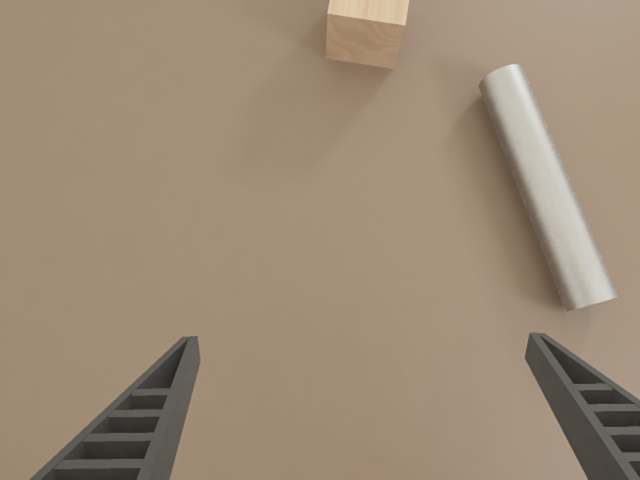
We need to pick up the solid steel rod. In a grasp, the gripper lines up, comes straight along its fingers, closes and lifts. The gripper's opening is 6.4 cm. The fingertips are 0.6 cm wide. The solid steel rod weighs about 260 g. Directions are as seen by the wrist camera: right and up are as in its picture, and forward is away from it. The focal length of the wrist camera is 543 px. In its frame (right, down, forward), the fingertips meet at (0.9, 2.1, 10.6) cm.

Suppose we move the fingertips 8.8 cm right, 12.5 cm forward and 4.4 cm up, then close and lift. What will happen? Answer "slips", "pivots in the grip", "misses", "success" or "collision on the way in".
success
